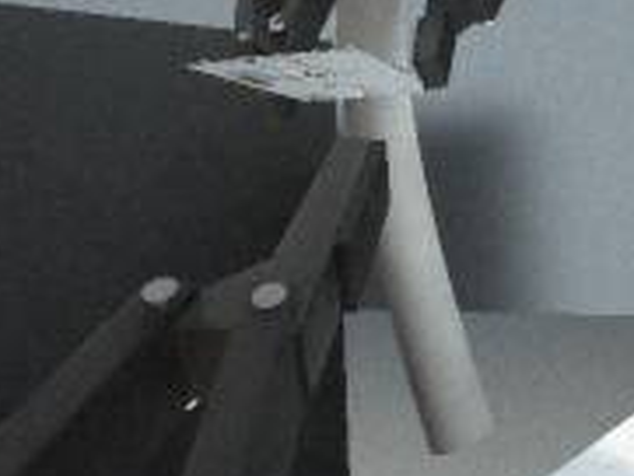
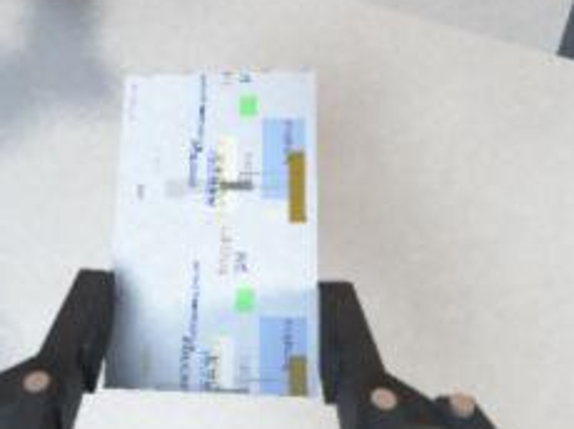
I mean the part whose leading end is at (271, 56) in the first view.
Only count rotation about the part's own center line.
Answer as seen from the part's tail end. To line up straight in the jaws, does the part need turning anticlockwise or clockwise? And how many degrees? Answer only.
8° clockwise
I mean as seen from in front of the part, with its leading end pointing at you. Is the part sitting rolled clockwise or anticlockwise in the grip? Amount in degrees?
8° clockwise
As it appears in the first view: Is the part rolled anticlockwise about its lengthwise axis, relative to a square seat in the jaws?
No
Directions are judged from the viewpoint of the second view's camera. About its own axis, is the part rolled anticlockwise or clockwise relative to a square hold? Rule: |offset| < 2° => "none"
Anticlockwise
